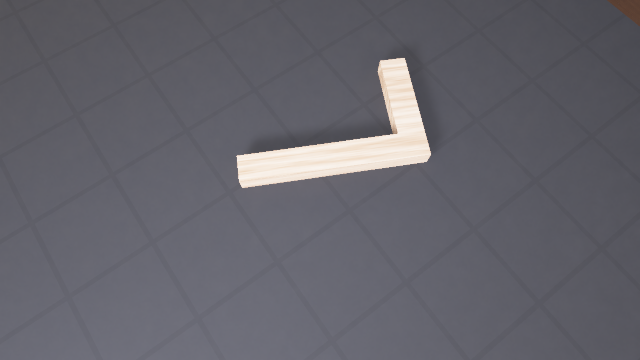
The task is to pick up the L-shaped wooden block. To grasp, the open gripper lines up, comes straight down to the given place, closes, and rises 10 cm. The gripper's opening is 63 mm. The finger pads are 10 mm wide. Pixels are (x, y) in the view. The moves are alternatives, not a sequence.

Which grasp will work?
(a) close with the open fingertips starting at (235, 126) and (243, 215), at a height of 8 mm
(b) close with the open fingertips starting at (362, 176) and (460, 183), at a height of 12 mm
(a)

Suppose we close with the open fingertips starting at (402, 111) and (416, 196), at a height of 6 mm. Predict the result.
A finger hits the L-shaped wooden block on the way in.

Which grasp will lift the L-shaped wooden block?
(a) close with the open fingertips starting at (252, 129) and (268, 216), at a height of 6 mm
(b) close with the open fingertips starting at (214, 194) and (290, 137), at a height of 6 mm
(a)
